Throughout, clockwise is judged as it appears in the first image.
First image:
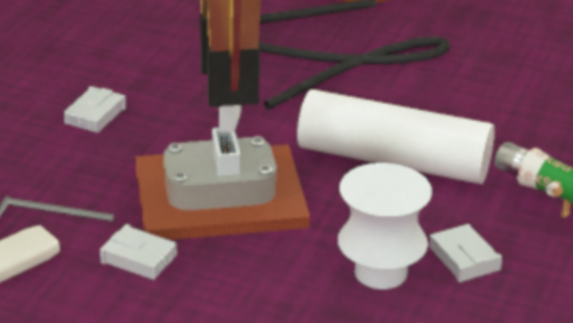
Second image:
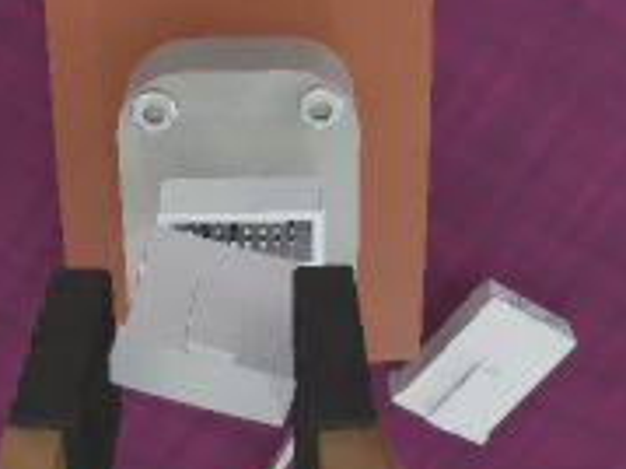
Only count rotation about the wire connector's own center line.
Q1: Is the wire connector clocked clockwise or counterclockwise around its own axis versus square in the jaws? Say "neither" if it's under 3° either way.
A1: clockwise
